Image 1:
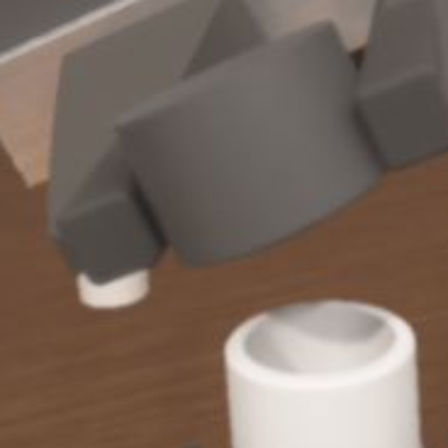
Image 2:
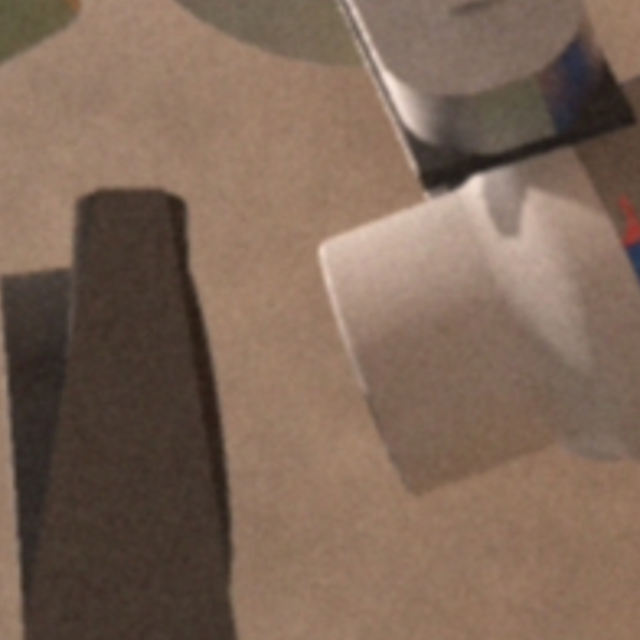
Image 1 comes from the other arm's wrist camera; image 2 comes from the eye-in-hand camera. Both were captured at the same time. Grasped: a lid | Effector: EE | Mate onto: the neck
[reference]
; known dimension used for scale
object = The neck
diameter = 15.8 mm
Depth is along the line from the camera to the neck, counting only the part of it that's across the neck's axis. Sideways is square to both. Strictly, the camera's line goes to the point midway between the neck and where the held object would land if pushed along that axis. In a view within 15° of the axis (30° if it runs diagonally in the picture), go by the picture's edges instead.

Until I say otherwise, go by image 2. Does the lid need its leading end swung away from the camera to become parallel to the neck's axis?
No

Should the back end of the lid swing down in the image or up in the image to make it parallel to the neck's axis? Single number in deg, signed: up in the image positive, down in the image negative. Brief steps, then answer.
Leading end at (200, 417)
10 mm back along its center line: (50, 439)
If it were straight, that would be at (62, 470)
The difference has a component of 32.2 px up in the image
At about 17.31 px/mm, that's 32.2 / 17.31 = 1.9 mm
Its back end leans asin(1.9 / 10) = 11° that way, so its leading end points down in the image
=> -11

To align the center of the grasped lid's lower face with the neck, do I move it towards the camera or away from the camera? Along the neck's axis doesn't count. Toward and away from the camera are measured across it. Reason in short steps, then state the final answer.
Image 2: leading end at (200, 417), neck at (364, 365)
Image 1: leading end at (288, 207), neck at (319, 338)
Let g be the gap along the axis, d the offset away from image 2's camera, and s the offset downward in image 2
s ≈ -0.5 mm
In image 2 it looks 11.5 mm out along the axis: 1.0 g - 0.1 d = 11.5
In image 1 it looks -1.9 mm across the axis (right is positive): 0.74 d + 0.67 s = -1.9
Solving: g = 11.3 mm, d = -2.1 mm
=> Away
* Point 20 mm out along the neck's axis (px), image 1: (304, 107)
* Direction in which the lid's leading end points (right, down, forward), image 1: [0.43, 0.90, 0.05]
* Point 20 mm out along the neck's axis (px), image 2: (90, 468)
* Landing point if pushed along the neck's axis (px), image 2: (359, 358)
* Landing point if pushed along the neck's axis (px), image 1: (296, 335)
